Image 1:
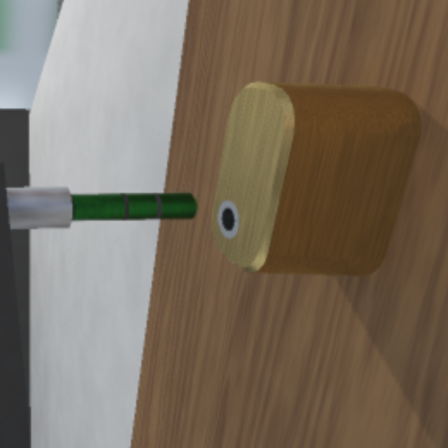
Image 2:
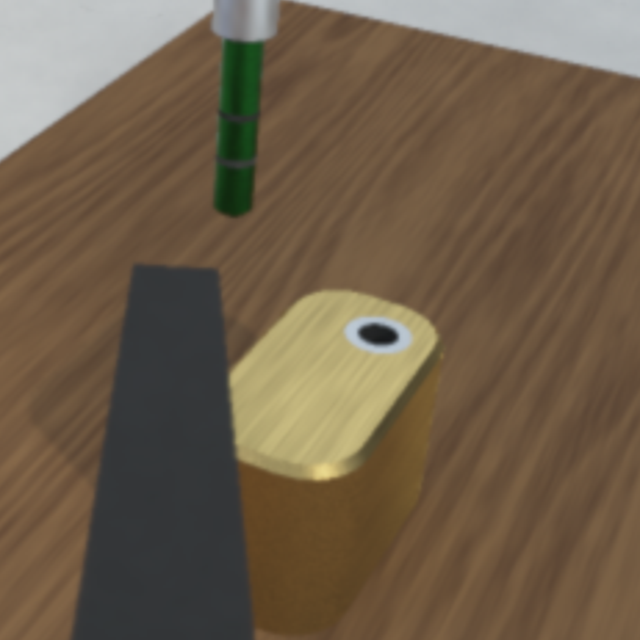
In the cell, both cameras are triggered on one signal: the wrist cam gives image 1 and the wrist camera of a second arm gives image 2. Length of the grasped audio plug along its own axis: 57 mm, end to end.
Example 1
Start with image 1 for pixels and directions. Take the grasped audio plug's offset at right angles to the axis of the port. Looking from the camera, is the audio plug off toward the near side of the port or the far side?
Near side

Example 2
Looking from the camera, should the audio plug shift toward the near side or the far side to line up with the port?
Far side
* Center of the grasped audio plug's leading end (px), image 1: x=193, y=205
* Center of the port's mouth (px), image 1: x=228, y=219
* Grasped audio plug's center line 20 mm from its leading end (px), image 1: x=109, y=206
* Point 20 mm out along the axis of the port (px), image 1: x=160, y=217
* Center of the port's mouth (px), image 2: x=378, y=334
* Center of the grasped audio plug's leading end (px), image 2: x=232, y=211
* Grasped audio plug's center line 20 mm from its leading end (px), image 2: x=240, y=92
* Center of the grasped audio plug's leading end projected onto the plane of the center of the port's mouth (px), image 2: x=222, y=329
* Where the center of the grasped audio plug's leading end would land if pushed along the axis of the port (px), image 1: x=287, y=208

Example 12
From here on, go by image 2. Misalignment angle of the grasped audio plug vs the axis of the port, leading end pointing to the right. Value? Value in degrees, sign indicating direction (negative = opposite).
1
